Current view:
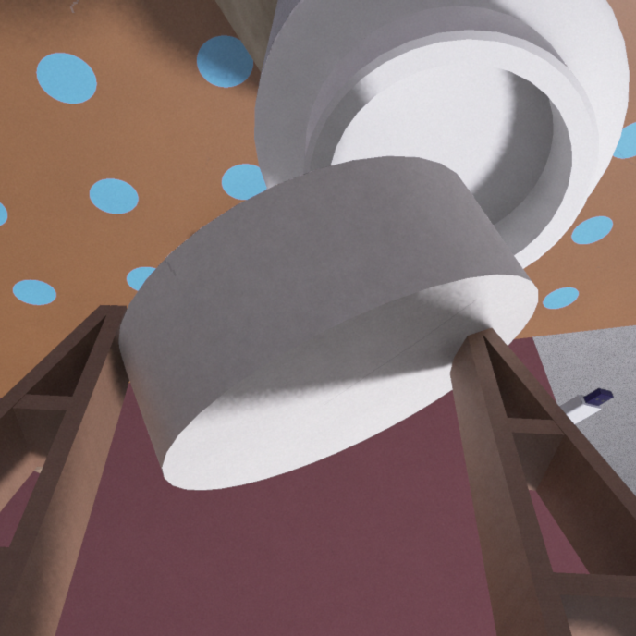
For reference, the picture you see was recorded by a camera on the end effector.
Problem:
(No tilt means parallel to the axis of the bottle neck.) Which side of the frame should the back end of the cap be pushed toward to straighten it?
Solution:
Left
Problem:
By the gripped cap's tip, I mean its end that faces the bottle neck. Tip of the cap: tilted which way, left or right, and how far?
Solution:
22.3° to the left
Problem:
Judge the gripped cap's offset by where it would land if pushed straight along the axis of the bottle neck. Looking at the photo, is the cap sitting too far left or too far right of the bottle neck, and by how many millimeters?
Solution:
Too far left, 26 mm
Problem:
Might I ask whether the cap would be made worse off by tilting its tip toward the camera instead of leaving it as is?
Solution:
Yes
